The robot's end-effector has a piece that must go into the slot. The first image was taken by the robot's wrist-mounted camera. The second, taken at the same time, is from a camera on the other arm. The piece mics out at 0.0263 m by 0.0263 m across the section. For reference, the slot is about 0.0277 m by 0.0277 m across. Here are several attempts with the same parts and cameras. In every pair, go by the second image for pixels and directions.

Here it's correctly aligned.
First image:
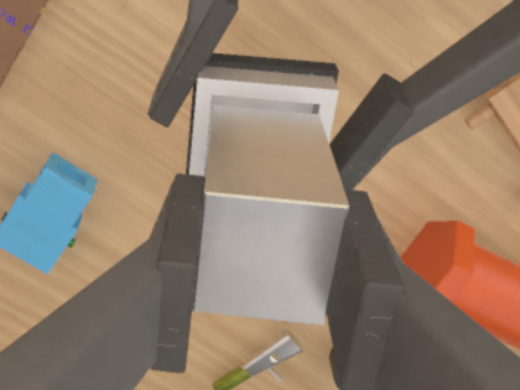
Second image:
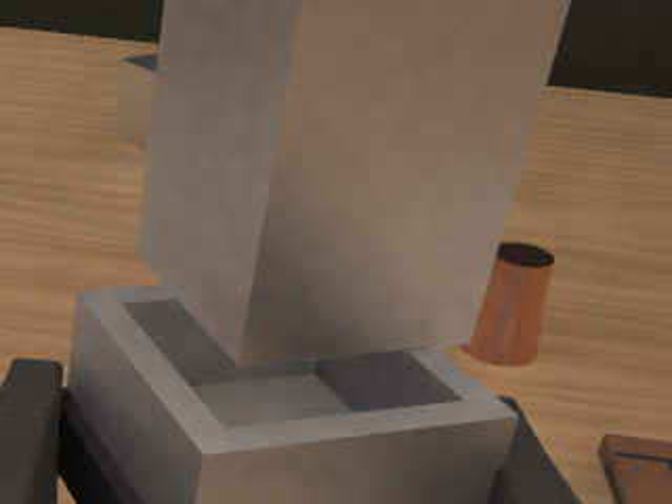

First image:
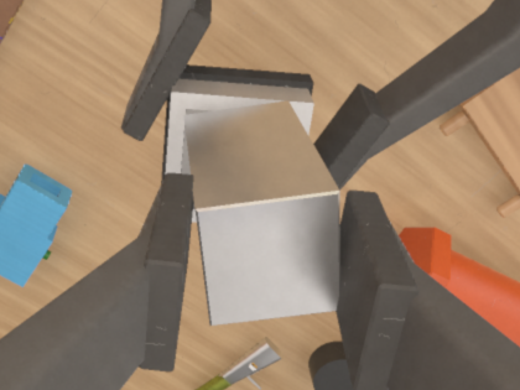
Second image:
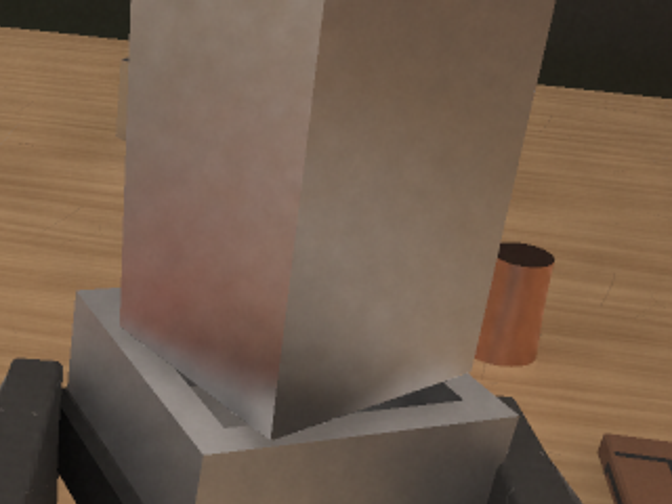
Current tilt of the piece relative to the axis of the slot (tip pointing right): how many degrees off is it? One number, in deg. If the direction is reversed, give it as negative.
4
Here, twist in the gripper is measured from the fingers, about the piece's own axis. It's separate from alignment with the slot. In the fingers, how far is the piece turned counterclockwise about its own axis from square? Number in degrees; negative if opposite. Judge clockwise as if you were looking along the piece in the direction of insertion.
11
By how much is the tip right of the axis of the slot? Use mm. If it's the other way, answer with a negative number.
0.6
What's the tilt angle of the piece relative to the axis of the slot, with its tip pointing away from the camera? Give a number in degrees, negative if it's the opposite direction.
2
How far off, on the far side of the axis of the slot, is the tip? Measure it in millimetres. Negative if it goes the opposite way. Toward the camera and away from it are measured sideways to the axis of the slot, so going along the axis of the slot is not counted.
-3.0
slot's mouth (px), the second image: [284, 349]

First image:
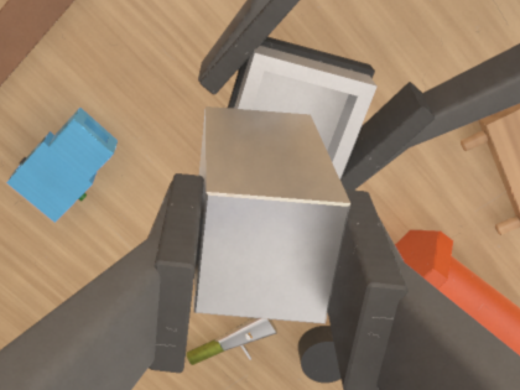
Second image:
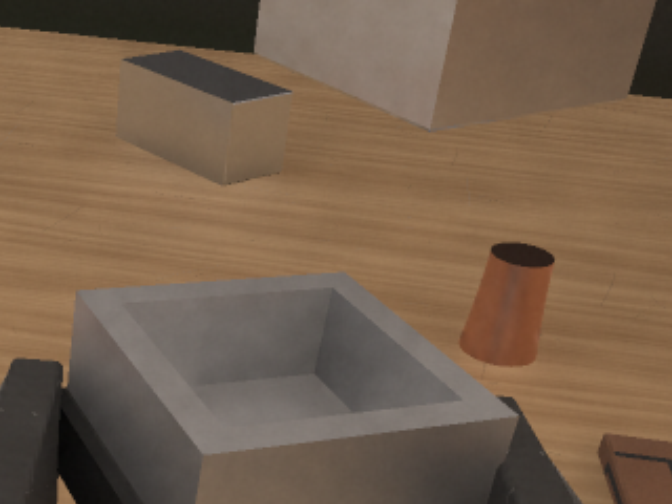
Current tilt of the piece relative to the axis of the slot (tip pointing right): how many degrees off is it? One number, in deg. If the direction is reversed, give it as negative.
2
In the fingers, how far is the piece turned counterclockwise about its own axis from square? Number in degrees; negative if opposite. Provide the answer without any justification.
0
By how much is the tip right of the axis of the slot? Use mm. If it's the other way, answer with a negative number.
9.1
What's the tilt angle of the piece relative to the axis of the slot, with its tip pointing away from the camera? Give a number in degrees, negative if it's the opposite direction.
1
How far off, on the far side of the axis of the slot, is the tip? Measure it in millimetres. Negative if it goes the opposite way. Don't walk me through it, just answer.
9.9
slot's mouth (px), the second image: [284, 349]
